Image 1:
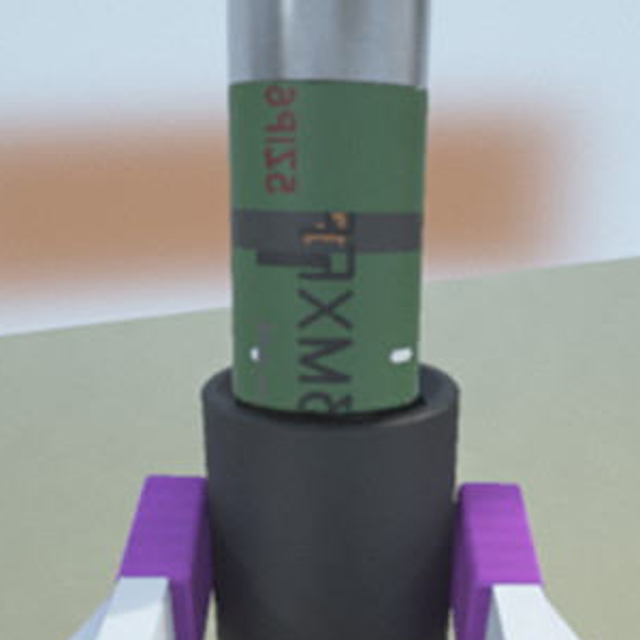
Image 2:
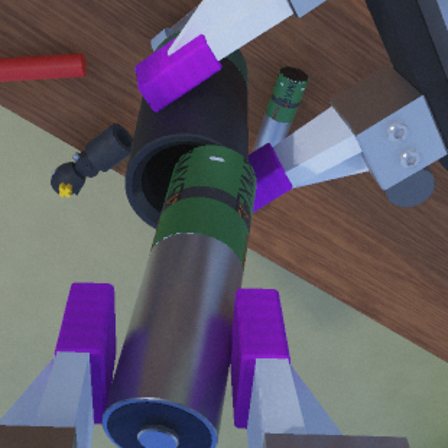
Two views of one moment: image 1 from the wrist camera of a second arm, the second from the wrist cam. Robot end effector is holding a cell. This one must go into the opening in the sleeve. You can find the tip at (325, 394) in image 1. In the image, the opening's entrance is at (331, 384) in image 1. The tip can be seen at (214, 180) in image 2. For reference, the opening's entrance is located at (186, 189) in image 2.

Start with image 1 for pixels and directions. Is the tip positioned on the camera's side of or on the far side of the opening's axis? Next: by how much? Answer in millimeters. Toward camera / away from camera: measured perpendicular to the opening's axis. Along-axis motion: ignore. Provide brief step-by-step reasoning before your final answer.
Image 1: tip at (325, 394), opening at (331, 384)
Image 2: tip at (214, 180), opening at (186, 189)
Let g be the gap along the axis, d the offset away from image 1's camera, and s the offset to the right in image 1
s ≈ -0.6 mm
In image 1 it looks -1.1 mm out along the axis: 0.96 g + 0.29 d = -1.1
In image 2 it looks 5.9 mm across the axis (right is positive): -0.79 d - 0.62 s = 5.9
Solving: g = 1.0 mm, d = -7.0 mm
So: 7.0 mm to the camera's side
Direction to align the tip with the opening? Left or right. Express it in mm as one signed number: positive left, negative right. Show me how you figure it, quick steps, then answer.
Tip at (325, 394), opening at (331, 384)
Gap along the axis ≈ 1.0 mm
Pushed straight in, it lands at (325, 404)
Its miss has a component of 5.4 px left
Scale that way ≈ 9.69 px/mm
Offset = 5.4 / 9.69 = 0.6 mm
So: -0.6
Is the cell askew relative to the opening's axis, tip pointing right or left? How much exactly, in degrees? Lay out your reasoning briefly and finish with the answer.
Tip at (325, 394)
30 mm back along its center line: (328, 67)
If it were straight, that would be at (322, 65)
The difference has a component of 6.6 px right
At about 11.23 px/mm, that's 6.6 / 11.23 = 0.6 mm
Its back end leans asin(0.6 / 30) = 1° that way, so its tip points left
So: 1° left
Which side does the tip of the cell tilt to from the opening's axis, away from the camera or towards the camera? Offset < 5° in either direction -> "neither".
towards
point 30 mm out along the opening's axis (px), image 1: (328, 77)
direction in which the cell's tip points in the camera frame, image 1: [-0.02, 0.95, 0.31]
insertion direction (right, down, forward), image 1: [0.00, 0.91, 0.41]
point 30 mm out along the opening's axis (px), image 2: (176, 281)
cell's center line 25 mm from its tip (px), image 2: (197, 258)
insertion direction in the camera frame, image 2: [0.06, -0.71, 0.70]
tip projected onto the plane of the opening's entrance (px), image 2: (214, 177)
